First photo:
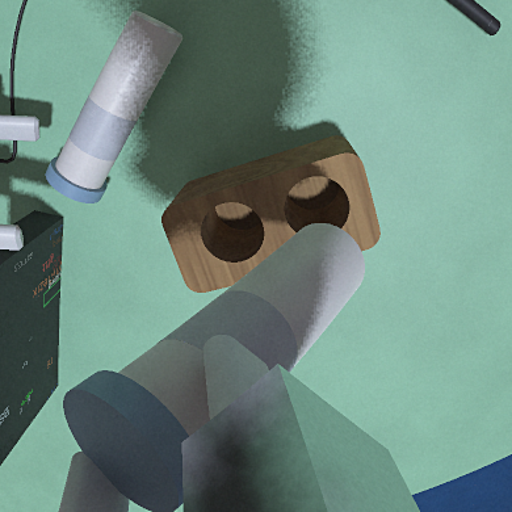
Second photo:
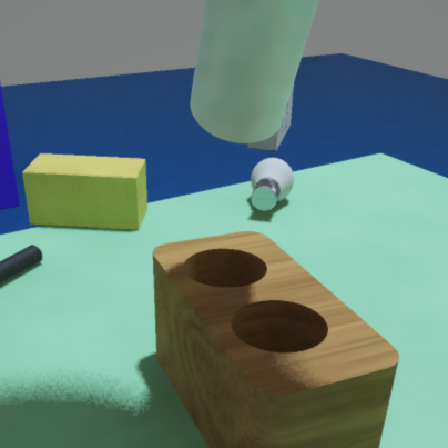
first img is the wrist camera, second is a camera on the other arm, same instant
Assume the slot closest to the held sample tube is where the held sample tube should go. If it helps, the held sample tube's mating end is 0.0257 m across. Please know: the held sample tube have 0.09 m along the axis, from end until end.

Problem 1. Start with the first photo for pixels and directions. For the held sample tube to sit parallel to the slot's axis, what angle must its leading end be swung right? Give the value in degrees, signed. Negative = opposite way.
-28

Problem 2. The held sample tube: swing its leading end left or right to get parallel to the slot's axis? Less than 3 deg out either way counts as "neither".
left

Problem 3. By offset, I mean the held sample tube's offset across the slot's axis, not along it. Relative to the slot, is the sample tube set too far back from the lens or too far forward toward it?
Too far back from the lens, 1.8 mm.

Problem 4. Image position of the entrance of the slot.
x=317, y=208

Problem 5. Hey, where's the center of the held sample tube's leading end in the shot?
x=327, y=260

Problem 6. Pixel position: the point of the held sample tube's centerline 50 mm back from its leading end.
x=238, y=349

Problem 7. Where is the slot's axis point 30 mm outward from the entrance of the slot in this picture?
x=321, y=235

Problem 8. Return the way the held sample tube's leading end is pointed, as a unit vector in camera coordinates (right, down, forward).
[0.66, -0.32, 0.67]

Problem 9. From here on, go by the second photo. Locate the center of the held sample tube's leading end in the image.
x=236, y=111

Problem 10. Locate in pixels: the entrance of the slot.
x=225, y=267

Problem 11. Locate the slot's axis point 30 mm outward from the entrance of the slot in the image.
x=228, y=174

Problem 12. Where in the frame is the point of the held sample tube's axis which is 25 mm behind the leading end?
x=254, y=30

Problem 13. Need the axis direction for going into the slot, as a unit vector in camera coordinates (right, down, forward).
[-0.04, 0.83, 0.55]

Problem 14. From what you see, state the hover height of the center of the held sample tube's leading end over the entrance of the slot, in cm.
4.74 cm

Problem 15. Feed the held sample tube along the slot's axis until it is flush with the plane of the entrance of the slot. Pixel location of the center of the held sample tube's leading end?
x=230, y=265

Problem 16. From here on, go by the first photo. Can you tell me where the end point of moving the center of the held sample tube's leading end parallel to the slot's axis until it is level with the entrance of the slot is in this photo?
x=319, y=212
